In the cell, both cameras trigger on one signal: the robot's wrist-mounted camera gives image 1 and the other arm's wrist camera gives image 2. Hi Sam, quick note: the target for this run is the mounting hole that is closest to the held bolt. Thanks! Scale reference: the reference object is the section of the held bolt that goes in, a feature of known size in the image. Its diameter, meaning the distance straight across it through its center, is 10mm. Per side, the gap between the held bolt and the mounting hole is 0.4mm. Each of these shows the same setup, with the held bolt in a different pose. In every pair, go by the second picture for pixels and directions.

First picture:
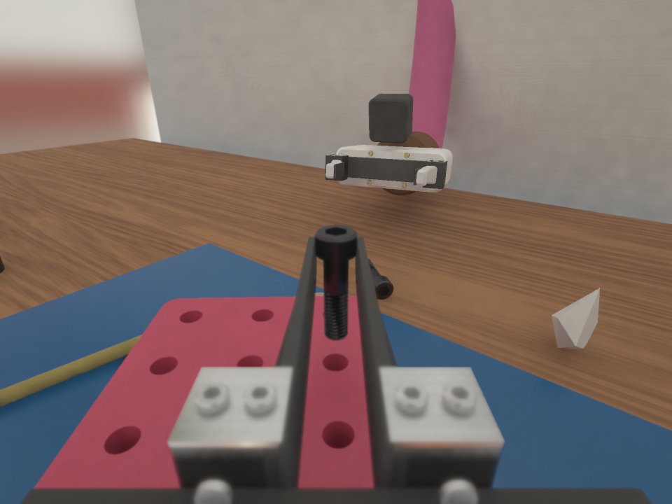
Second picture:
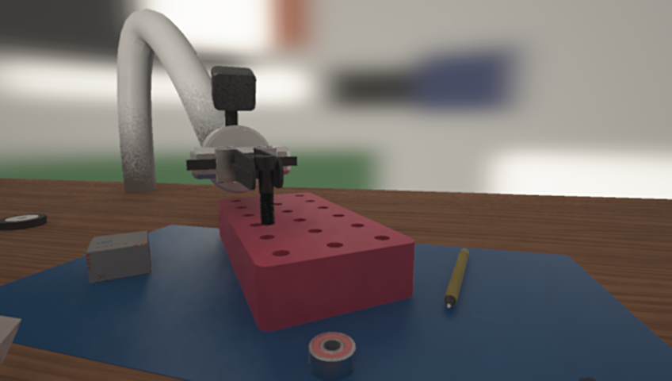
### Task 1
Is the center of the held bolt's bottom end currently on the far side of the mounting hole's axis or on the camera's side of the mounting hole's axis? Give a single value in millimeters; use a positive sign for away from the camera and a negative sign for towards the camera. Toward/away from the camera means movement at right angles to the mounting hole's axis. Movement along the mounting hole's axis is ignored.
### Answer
-4.9
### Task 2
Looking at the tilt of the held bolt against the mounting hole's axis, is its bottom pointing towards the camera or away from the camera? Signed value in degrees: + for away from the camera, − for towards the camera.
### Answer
0
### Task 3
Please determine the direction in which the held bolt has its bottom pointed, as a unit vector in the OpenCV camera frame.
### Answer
[0.01, 0.99, 0.17]
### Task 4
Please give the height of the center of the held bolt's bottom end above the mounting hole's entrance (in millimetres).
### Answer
10.6 mm

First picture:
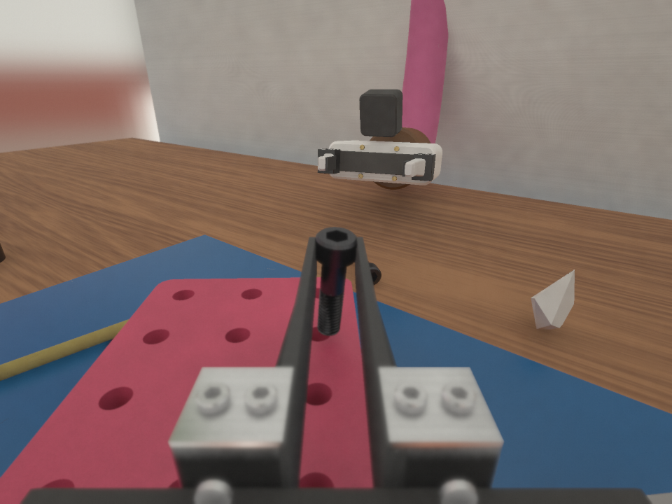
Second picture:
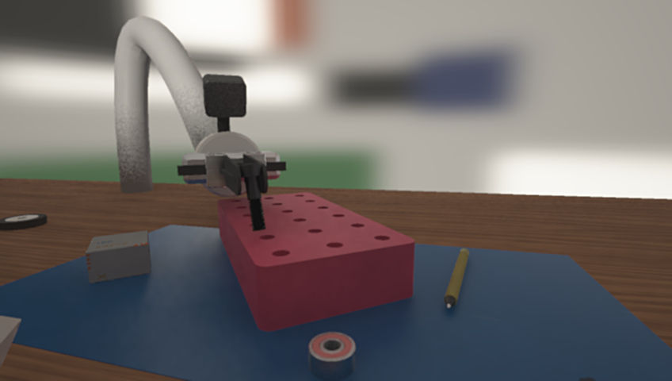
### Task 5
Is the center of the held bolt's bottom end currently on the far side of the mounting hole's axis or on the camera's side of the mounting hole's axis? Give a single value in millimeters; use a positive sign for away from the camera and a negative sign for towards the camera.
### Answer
+2.1
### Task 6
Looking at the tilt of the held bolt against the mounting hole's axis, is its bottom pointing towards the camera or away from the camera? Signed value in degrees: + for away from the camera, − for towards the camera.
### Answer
-7
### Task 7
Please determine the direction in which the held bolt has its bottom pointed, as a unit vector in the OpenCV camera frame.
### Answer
[0.13, 0.99, 0.07]
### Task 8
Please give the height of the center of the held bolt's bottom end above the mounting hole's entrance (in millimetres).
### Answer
5.0 mm

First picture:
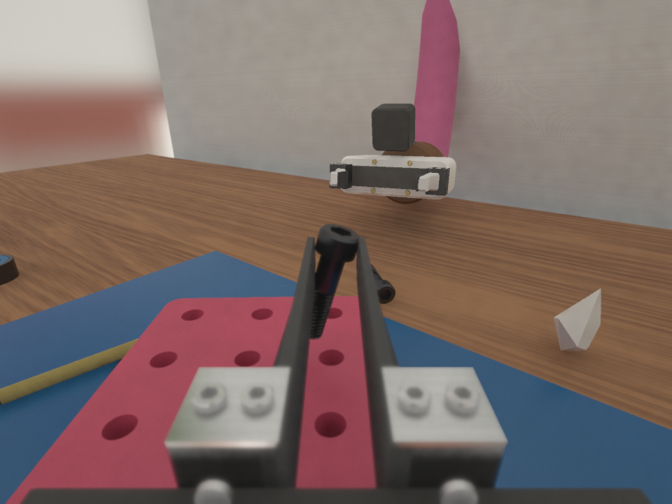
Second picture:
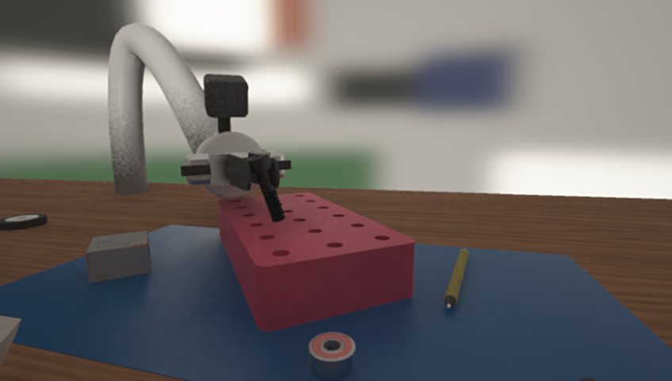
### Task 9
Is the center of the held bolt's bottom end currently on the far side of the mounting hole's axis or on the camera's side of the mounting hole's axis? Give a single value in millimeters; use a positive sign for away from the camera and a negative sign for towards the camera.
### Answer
+0.8
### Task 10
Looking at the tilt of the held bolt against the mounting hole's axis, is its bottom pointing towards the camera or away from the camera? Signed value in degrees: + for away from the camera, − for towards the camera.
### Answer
+4
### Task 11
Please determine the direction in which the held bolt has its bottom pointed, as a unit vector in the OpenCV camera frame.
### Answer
[0.27, 0.92, 0.28]
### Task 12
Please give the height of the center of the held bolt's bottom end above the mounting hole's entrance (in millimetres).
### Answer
11.6 mm

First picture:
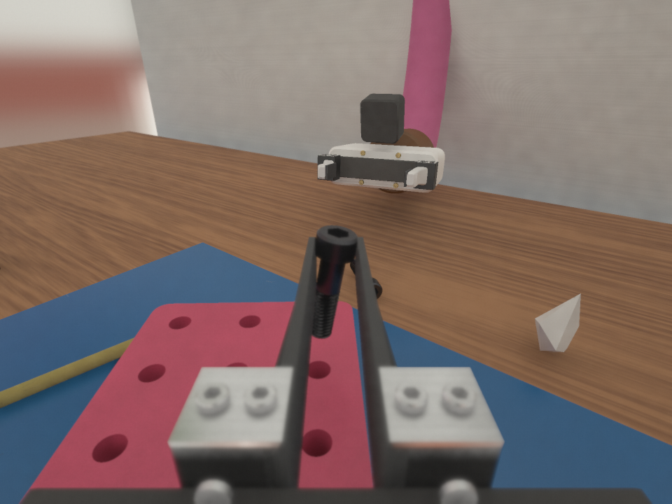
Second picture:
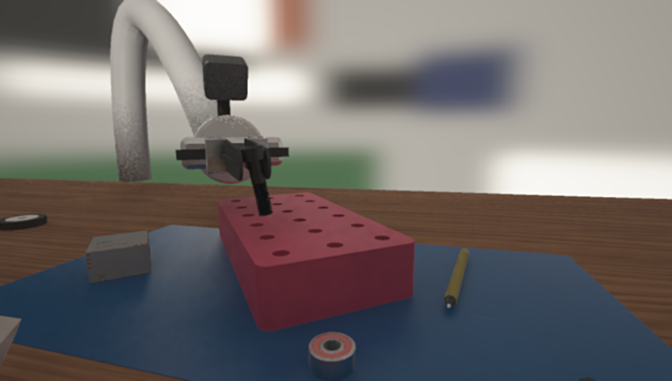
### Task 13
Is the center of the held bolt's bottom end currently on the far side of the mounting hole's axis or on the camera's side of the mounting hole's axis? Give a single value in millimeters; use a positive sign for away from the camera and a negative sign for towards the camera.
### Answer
-3.9
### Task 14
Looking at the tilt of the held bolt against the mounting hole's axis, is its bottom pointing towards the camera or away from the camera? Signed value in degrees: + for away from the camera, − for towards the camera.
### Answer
+1
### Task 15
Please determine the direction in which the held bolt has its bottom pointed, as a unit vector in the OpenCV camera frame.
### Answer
[0.16, 0.96, 0.22]
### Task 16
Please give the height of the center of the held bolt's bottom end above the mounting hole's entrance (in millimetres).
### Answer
17.1 mm
